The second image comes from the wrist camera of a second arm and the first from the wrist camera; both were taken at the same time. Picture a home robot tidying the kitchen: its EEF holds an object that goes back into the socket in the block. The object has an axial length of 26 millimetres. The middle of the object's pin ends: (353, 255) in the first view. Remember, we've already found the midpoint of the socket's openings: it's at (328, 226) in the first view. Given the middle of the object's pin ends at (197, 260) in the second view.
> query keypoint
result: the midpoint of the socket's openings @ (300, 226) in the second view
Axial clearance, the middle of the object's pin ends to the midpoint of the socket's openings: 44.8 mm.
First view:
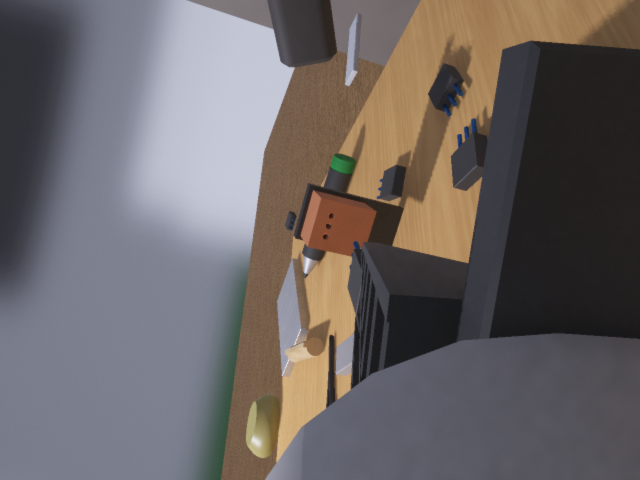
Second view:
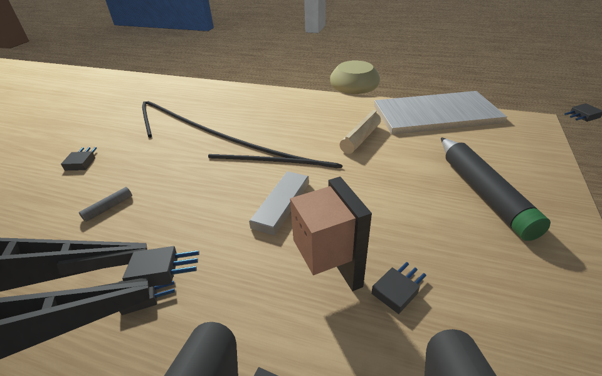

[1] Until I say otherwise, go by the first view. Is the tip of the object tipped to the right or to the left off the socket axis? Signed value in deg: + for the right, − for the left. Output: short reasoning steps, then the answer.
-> Tip at (353, 255)
10 mm back along its center line: (358, 269)
If it were straight, that would be at (360, 263)
The difference has a component of 1.8 px to the left
At about 2.7 px/mm, that's 1.8 / 2.7 = 0.7 mm
Its rear end leans asin(0.7 / 10) = 4° that way, so its tip points to the right
Final answer: 4
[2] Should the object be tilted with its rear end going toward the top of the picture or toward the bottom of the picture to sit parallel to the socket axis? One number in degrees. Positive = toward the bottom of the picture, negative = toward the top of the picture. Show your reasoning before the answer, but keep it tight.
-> Tip at (353, 255)
10 mm back along its center line: (358, 269)
If it were straight, that would be at (360, 263)
The difference has a component of 6.0 px toward the bottom of the picture
At about 2.65 px/mm, that's 6.0 / 2.65 = 2.3 mm
Its rear end leans asin(2.3 / 10) = 13° that way, so its tip points toward the top of the picture
Final answer: -13
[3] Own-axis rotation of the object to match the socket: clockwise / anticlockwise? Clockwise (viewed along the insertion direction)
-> clockwise
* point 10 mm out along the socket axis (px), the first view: (333, 231)
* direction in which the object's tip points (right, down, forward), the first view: [-0.12, -0.48, 0.87]
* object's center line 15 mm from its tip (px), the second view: (159, 266)
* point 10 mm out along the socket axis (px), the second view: (279, 233)
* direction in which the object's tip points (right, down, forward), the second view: [0.98, -0.13, 0.11]
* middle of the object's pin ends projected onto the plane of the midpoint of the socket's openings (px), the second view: (300, 226)
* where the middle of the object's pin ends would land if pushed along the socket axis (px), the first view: (328, 226)
